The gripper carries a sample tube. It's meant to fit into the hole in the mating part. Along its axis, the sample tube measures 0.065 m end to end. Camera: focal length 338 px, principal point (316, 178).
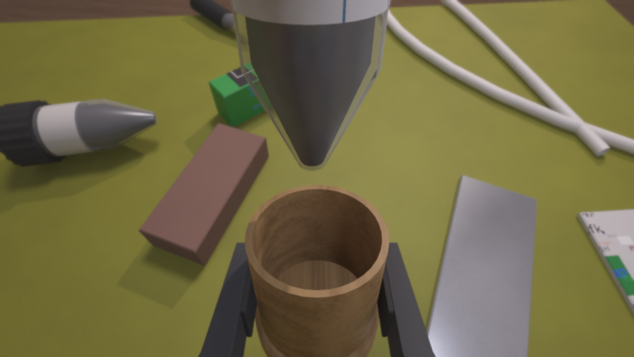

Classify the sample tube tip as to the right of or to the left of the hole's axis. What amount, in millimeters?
left, 0.9 mm
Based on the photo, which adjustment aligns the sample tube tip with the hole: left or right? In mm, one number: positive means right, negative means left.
0.9
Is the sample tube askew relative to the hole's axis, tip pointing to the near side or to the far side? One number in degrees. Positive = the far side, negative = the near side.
0
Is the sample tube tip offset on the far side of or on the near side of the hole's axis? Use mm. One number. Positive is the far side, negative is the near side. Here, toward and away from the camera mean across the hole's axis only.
11.2
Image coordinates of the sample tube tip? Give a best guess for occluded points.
(312, 161)
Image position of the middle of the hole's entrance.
(317, 232)
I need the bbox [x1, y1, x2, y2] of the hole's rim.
[251, 189, 382, 289]
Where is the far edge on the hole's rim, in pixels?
(316, 189)
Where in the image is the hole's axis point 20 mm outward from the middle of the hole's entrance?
(317, 156)
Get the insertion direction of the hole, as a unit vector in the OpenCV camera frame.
[0.00, 0.76, 0.65]
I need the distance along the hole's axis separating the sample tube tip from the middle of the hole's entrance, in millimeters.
10.2 mm
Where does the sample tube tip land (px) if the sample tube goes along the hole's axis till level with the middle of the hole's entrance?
(312, 196)
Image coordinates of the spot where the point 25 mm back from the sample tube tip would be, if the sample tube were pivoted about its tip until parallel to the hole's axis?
(310, 45)
